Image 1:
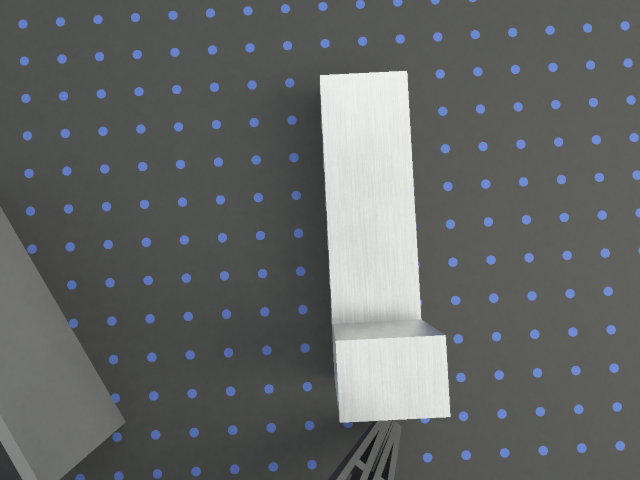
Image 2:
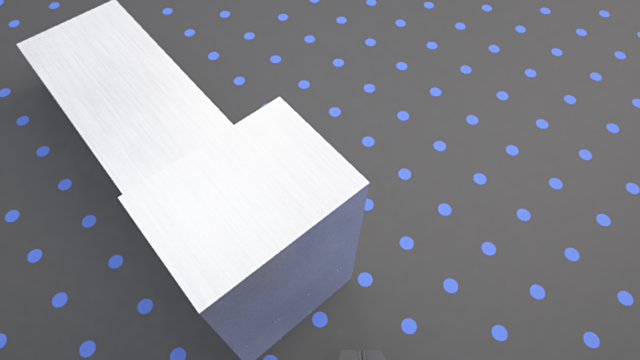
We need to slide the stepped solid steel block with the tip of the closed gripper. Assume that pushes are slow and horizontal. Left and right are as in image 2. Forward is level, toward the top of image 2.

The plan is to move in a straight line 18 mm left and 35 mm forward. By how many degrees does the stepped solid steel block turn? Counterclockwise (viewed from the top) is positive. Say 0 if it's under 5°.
7
